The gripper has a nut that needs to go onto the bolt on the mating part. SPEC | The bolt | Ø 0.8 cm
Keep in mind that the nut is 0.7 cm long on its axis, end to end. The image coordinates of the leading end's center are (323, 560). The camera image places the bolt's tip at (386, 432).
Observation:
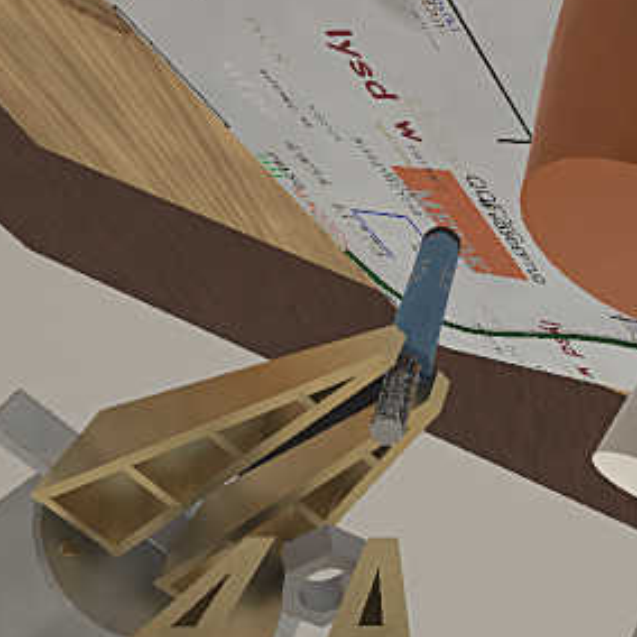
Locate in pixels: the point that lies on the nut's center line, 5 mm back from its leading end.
(326, 582)
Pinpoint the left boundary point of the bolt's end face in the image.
(369, 427)
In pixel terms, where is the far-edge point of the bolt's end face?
(382, 445)
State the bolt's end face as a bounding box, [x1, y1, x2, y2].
[369, 417, 403, 446]
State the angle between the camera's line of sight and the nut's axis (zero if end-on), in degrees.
42 degrees
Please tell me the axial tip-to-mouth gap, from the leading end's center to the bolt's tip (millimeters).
58.0 mm
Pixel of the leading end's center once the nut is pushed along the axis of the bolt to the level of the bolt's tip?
(385, 372)
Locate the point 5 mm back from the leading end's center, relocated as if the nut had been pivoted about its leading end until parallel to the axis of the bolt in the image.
(315, 583)
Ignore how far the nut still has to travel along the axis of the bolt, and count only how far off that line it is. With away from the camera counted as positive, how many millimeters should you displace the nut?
15.0 mm
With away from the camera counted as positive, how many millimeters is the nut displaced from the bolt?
-15.0 mm
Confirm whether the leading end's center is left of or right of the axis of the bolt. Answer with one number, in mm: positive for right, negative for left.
-4.0
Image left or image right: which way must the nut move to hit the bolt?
Image right
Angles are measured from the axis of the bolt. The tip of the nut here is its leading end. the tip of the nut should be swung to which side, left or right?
right
